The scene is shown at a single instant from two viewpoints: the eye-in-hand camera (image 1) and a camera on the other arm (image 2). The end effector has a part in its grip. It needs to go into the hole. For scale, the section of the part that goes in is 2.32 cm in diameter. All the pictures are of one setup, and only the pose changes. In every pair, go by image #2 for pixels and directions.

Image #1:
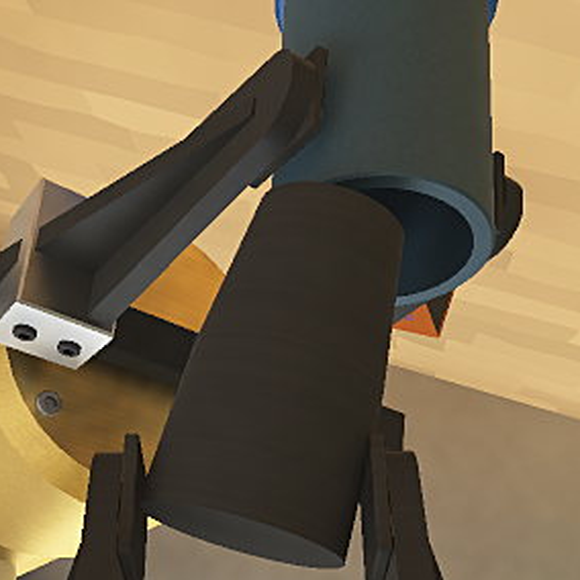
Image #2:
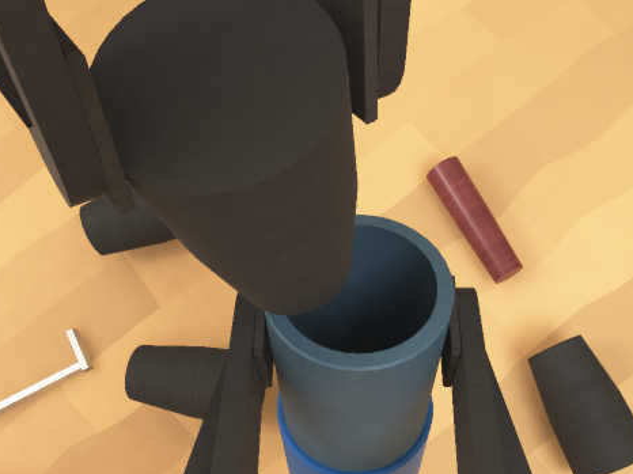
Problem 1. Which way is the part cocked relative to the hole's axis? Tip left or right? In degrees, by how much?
6 degrees right

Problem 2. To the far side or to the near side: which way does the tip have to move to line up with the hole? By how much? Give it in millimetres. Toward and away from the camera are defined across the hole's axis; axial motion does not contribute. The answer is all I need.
4 mm to the near side
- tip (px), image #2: (292, 258)
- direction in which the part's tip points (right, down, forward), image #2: [0.07, 0.32, 0.95]

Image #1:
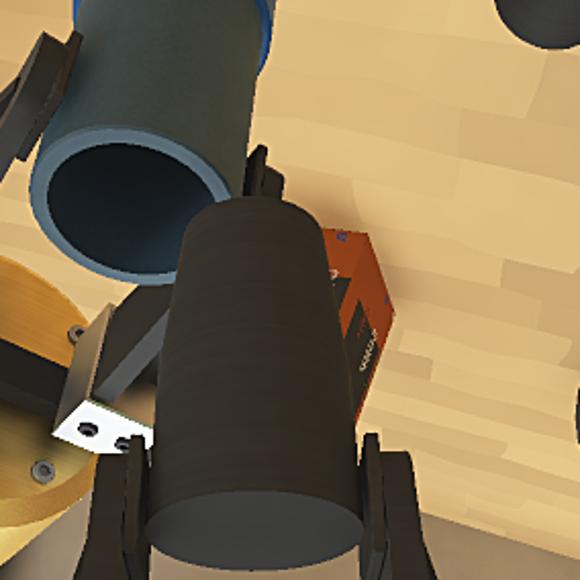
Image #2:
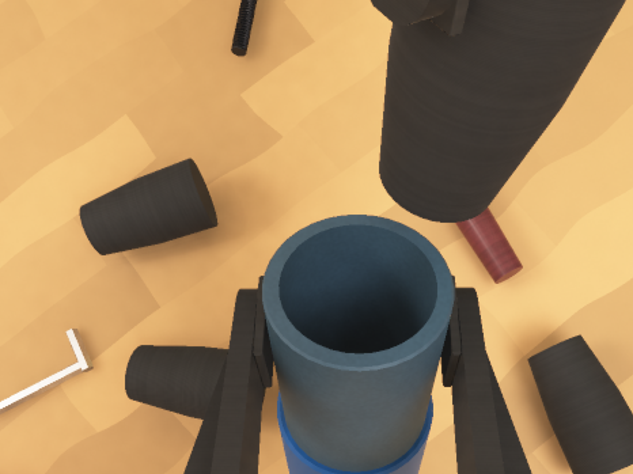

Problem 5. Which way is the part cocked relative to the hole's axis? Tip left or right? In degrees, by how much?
8 degrees left

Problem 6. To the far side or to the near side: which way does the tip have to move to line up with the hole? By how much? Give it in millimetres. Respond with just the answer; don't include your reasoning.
15 mm to the near side
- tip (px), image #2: (437, 175)
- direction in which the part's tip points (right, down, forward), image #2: [-0.16, 0.49, 0.86]

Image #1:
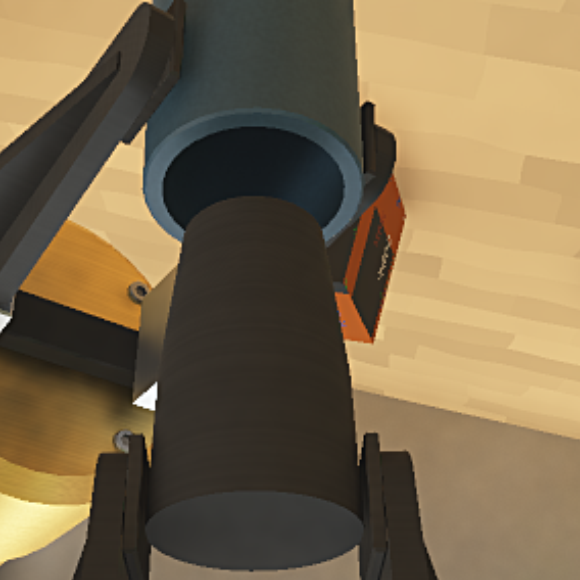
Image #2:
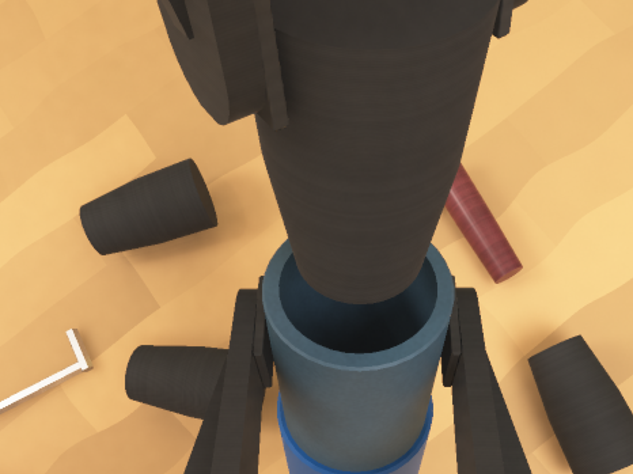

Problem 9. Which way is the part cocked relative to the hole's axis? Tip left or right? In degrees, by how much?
0 degrees

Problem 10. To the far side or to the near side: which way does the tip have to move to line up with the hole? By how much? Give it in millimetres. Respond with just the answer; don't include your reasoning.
0 mm
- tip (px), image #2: (359, 251)
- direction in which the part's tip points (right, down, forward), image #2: [-0.02, 0.54, 0.84]

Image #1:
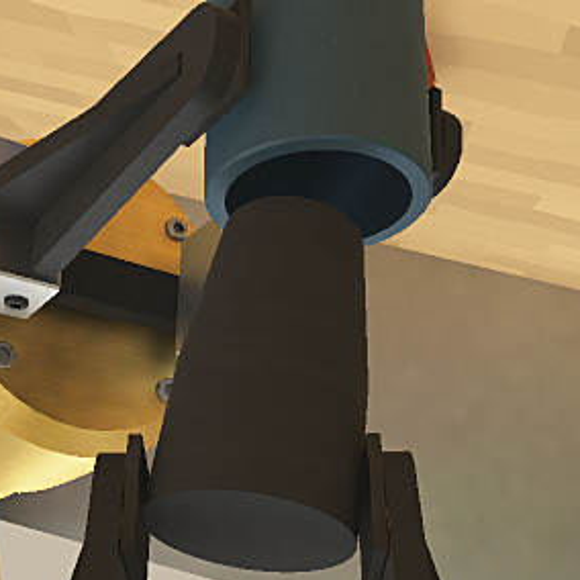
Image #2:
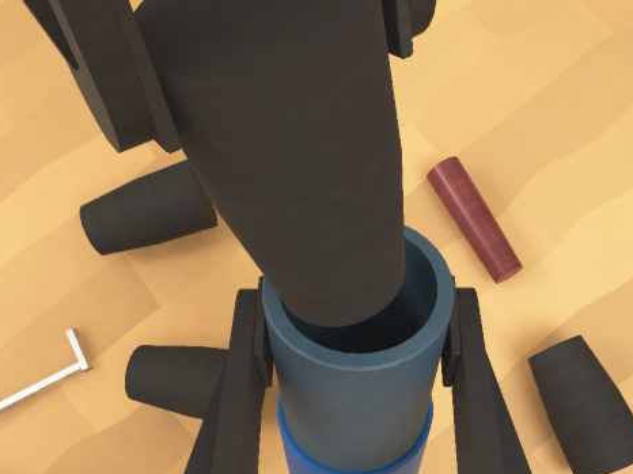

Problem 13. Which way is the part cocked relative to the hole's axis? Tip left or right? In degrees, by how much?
12 degrees right

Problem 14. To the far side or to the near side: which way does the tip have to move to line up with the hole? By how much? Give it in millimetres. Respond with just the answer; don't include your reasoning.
2 mm to the far side
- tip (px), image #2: (342, 275)
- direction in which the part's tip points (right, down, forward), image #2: [0.19, 0.58, 0.79]
